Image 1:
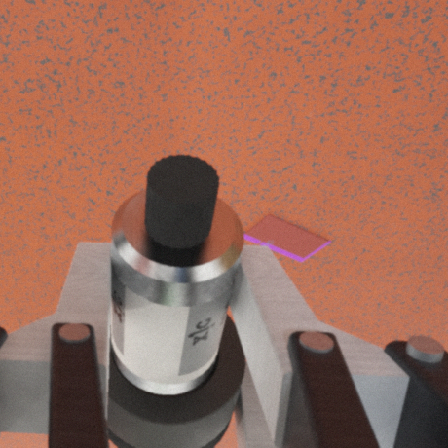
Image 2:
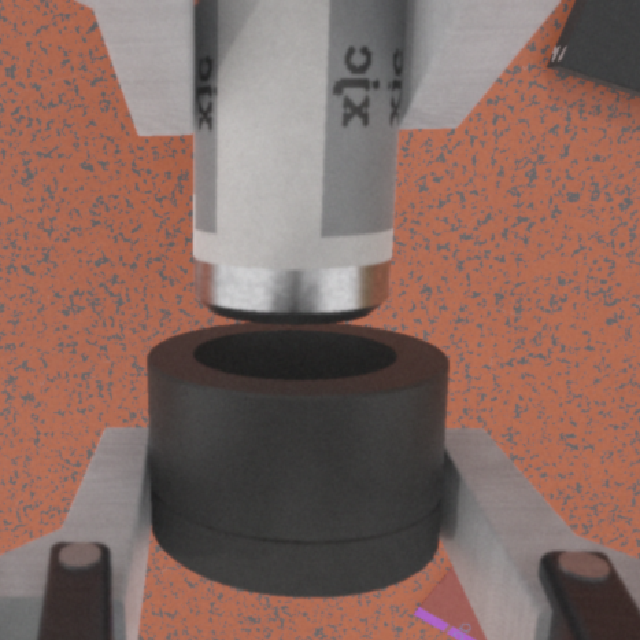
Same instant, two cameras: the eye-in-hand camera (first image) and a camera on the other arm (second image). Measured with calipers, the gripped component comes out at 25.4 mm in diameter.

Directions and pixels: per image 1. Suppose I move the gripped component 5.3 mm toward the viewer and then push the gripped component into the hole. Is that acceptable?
No. That move goes the wrong way. Shift the gripped component 5.3 mm away from the viewer. Then slide it straight in.
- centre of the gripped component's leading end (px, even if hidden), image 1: (162, 350)
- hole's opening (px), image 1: (164, 347)
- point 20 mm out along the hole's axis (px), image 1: (168, 304)
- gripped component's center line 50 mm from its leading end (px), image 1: (178, 214)
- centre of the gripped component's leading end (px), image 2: (288, 307)
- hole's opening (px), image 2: (292, 352)
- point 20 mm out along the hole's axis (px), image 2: (294, 210)
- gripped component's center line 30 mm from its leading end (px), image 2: (295, 72)
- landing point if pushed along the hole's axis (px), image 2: (288, 361)
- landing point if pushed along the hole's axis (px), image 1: (161, 365)
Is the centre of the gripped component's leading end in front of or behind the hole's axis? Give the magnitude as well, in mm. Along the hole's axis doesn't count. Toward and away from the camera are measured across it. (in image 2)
in front, 5.3 mm
